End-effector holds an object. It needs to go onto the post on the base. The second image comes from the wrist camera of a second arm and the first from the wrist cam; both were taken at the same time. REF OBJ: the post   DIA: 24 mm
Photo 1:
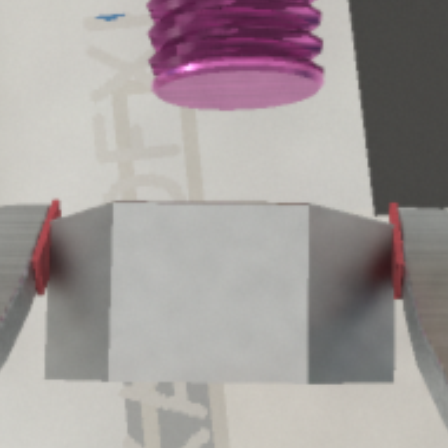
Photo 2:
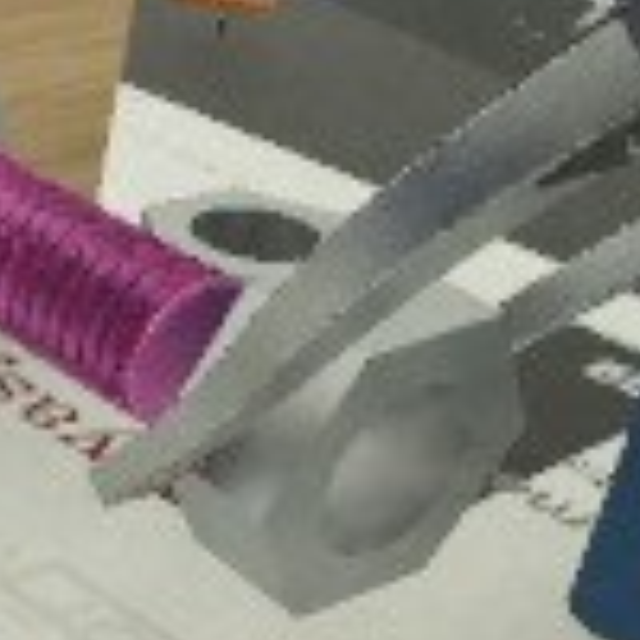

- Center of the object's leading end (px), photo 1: [221, 221]
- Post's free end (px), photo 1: [238, 91]
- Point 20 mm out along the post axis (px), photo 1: [244, 240]
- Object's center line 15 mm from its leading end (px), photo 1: [219, 338]
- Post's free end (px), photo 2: [196, 358]
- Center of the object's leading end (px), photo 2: [282, 396]
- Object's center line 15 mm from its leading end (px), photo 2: [366, 450]
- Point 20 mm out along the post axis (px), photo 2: [303, 421]
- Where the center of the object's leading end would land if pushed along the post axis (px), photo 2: [187, 340]
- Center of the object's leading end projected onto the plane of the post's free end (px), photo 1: [216, 86]
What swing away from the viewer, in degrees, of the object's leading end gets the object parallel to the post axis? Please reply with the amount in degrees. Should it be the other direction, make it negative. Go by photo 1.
1
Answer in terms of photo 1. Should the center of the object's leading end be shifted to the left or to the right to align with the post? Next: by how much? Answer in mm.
2.8 mm right
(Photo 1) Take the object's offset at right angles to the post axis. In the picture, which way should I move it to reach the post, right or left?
right
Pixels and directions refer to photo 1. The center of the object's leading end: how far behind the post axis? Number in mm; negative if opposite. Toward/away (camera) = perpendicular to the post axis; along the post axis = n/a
-3.4
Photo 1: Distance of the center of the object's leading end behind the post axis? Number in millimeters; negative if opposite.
-3.4
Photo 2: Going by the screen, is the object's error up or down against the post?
The error is up on the screen.
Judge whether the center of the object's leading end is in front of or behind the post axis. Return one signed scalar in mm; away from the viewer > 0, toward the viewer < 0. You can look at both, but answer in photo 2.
-4.2
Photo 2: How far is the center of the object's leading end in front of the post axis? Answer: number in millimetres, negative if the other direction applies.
4.2
